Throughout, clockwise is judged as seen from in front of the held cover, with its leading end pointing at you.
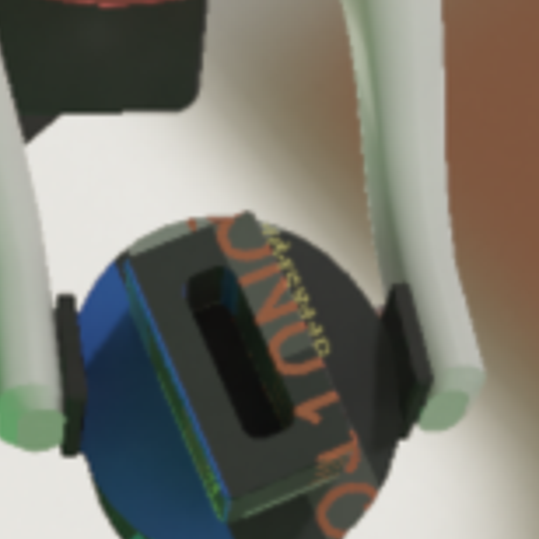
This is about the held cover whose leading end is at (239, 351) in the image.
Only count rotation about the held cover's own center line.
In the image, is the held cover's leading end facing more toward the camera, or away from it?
Toward

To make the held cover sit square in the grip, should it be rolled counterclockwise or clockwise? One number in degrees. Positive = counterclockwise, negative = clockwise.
-18
